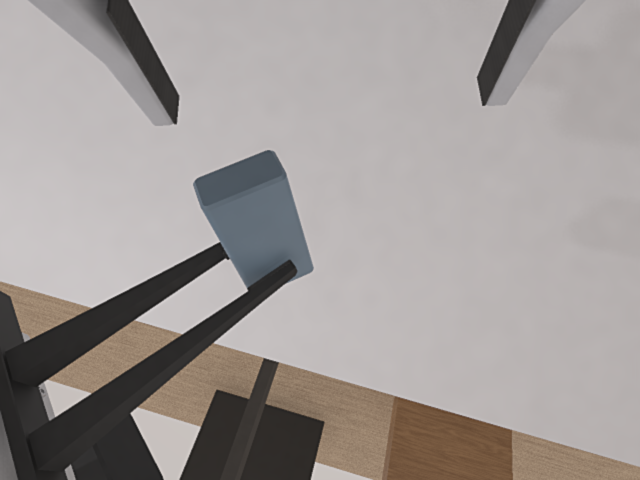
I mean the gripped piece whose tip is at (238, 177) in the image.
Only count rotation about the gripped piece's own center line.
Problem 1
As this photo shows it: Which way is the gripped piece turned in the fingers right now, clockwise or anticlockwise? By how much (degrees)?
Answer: 11° clockwise
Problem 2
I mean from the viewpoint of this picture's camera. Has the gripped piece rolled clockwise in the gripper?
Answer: Yes
